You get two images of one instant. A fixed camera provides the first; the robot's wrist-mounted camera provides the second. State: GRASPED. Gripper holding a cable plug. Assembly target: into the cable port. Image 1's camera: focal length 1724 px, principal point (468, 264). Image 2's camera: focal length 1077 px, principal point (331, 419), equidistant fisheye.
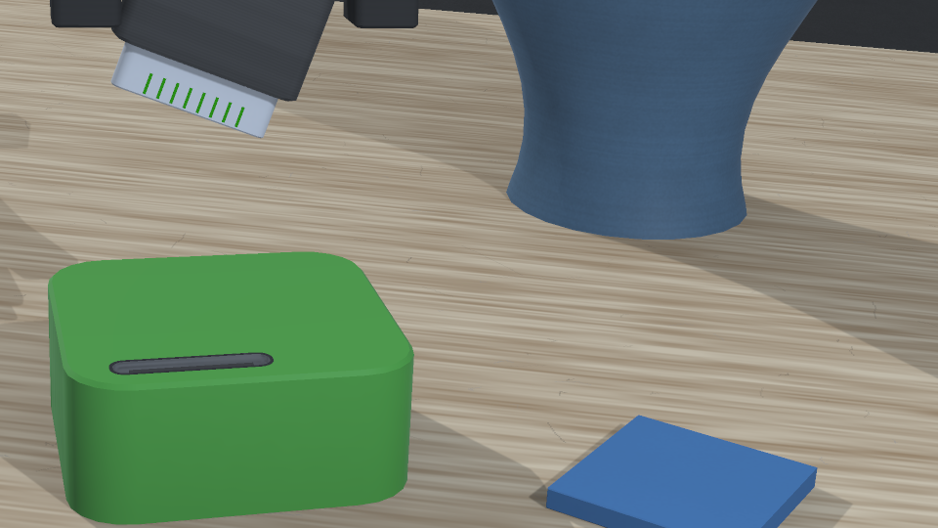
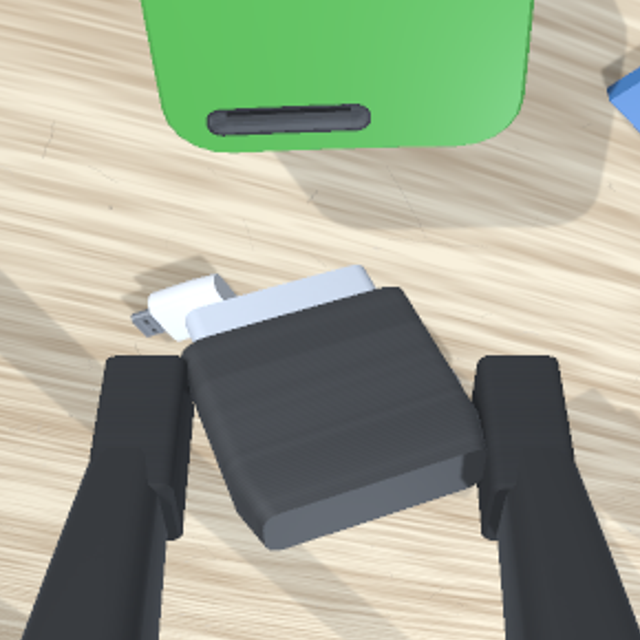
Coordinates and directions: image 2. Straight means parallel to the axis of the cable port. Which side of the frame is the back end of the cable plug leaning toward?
Right
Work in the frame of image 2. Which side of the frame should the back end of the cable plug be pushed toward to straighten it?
Left
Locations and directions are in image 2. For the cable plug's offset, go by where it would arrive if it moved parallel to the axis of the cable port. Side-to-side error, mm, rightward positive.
-0.8 mm
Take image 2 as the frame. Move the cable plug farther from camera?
Yes
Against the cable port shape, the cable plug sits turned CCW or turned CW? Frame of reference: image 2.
CW
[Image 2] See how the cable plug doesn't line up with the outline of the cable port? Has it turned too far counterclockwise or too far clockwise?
clockwise
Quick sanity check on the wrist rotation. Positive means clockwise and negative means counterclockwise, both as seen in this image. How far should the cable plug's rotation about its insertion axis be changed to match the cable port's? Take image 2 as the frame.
-2°
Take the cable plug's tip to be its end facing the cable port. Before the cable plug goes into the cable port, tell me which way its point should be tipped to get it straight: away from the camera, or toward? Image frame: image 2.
Toward
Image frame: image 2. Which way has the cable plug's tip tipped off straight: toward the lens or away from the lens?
Away from the lens, by 7°.
